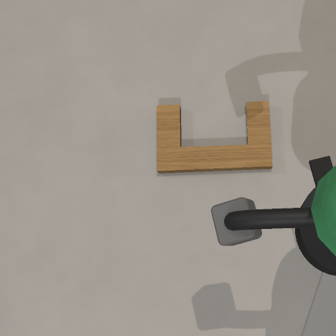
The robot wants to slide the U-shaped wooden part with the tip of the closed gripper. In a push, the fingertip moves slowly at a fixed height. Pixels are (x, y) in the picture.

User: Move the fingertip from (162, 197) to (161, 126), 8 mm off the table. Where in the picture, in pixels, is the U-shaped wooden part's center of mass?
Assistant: (214, 144)

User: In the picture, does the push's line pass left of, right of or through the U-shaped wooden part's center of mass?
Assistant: Left of it

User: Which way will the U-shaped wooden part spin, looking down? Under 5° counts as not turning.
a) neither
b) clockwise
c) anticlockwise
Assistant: b
